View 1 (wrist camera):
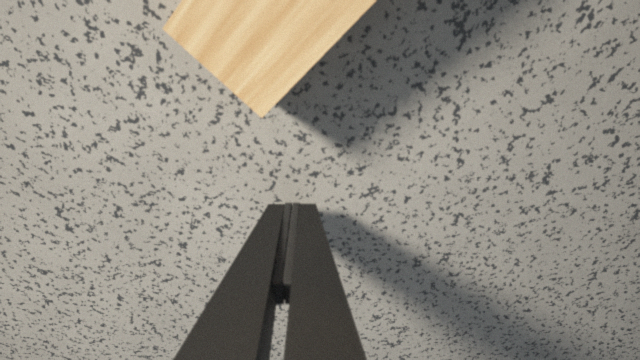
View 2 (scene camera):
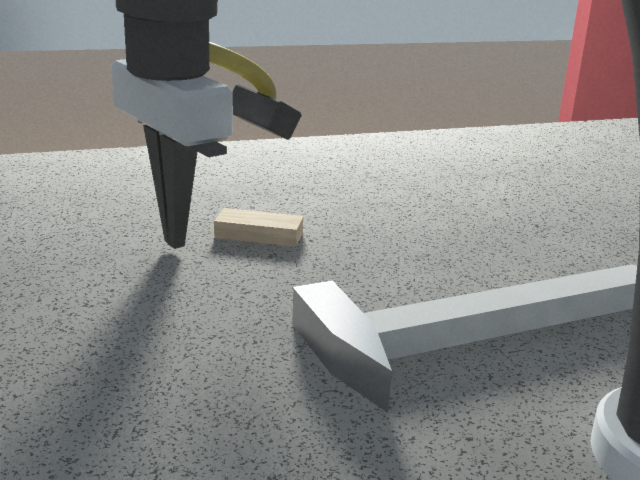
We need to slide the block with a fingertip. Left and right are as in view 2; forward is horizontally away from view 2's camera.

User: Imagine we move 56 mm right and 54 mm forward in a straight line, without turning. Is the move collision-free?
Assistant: No.
